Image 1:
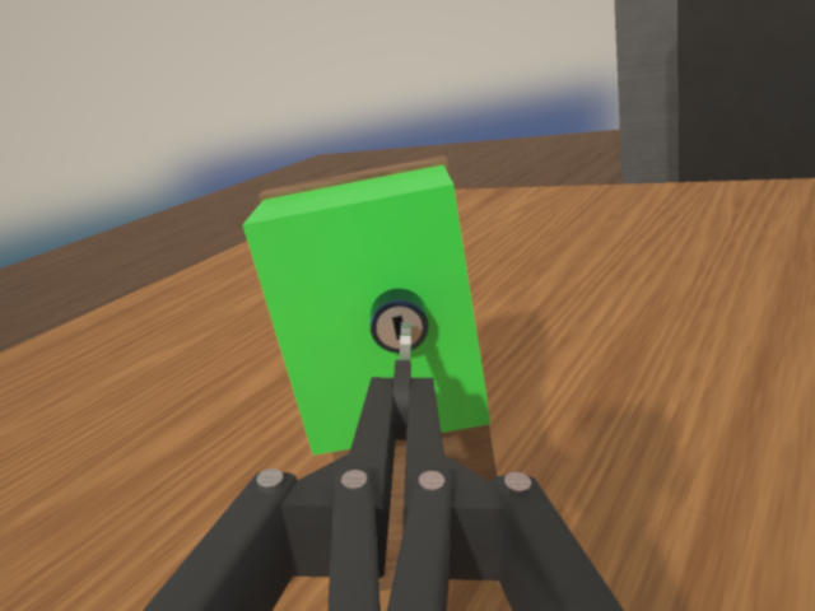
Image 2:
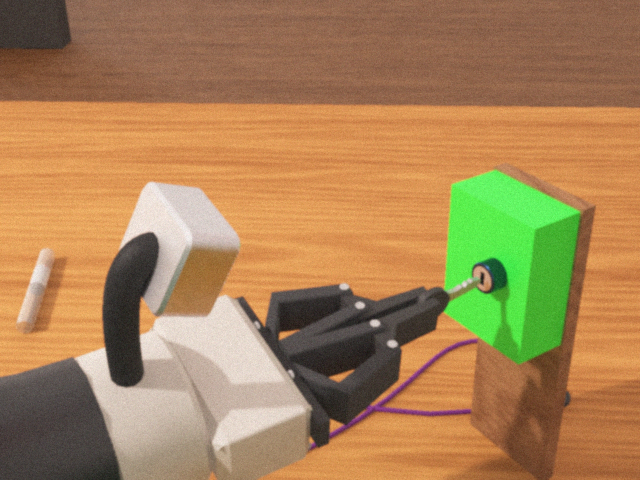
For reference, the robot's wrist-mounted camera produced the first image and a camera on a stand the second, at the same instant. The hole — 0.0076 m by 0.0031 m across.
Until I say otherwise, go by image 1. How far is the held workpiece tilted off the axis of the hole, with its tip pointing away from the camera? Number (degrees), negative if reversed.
-14
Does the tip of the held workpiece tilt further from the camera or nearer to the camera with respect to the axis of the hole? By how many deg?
14 degrees nearer
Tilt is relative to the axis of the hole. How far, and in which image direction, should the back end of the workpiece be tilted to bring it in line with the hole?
4° to the right
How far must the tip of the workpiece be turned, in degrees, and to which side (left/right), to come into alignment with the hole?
4 degrees, left
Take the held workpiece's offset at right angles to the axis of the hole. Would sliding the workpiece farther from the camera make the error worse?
No
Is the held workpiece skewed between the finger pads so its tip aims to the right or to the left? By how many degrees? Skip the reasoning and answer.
0 degrees
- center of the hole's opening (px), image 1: (399, 327)
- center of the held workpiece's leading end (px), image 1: (406, 325)
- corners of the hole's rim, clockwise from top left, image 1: (391, 317), (402, 315), (407, 338), (396, 340)
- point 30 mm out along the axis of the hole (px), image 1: (402, 380)
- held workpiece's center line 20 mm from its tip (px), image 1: (404, 374)
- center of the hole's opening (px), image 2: (482, 278)
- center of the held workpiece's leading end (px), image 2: (478, 279)
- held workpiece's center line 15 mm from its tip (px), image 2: (454, 292)
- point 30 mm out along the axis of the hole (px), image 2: (437, 296)
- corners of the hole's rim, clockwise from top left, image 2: (480, 271), (484, 273), (483, 286), (479, 283)
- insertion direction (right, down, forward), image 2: [0.83, -0.28, 0.47]
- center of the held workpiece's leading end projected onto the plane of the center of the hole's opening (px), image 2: (486, 276)
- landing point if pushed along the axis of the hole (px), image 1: (406, 317)
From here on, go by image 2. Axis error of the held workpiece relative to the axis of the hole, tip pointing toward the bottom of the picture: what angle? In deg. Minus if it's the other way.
-6
